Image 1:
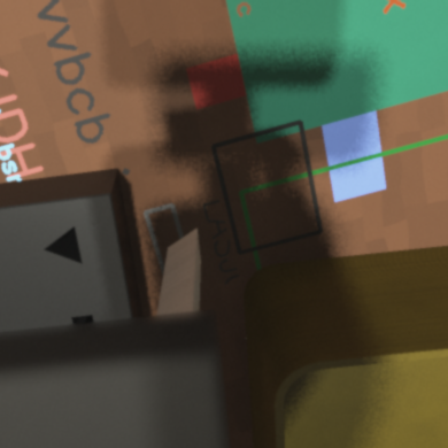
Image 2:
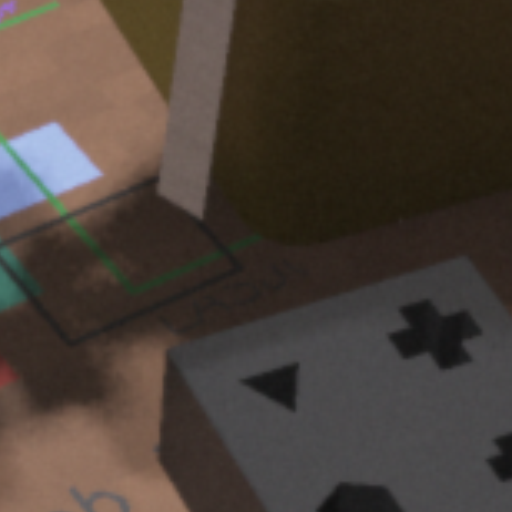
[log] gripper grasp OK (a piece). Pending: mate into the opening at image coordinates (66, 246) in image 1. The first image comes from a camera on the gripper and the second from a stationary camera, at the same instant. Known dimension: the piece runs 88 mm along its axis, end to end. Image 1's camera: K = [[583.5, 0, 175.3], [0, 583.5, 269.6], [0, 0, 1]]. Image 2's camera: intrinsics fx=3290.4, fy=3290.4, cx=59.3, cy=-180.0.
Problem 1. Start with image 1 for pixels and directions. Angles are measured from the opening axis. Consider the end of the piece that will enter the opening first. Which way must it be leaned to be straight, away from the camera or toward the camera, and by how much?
Away from the camera, 2.0°
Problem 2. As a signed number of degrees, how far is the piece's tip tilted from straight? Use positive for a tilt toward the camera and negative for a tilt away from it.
+2.0°
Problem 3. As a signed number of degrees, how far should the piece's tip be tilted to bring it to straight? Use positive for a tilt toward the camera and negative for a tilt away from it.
-2.0°
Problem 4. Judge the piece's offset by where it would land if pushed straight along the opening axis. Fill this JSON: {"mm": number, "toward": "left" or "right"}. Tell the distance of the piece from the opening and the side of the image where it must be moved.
{"mm": 36.2, "toward": "left"}
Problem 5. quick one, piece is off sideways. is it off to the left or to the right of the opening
to the right
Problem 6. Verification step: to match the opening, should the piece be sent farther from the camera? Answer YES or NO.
YES
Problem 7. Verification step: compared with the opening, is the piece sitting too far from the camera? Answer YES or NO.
NO
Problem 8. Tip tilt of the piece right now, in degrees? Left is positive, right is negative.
-3.9°
